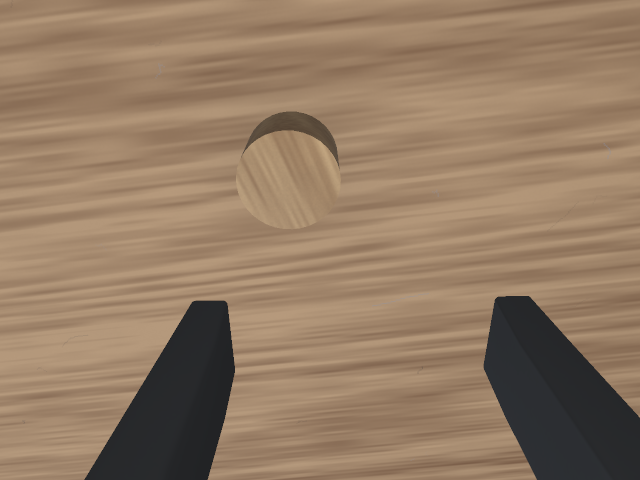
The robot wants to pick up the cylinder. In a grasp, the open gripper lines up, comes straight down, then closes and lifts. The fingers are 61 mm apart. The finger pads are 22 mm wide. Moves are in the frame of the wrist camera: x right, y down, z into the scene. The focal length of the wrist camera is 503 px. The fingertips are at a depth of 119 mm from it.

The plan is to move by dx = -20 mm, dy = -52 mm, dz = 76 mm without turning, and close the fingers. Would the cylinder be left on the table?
No.

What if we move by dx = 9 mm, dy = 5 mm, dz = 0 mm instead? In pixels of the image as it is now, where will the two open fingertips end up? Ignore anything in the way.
[269, 358] and [526, 355]

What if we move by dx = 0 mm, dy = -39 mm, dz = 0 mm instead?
[231, 174] and [488, 170]

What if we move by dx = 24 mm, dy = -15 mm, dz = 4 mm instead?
[333, 275] and [582, 272]

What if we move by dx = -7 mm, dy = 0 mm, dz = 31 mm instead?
[227, 317] and [431, 314]

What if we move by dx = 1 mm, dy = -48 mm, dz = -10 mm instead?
[225, 127] and [507, 123]

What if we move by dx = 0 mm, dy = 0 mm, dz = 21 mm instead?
[244, 323] and [463, 320]
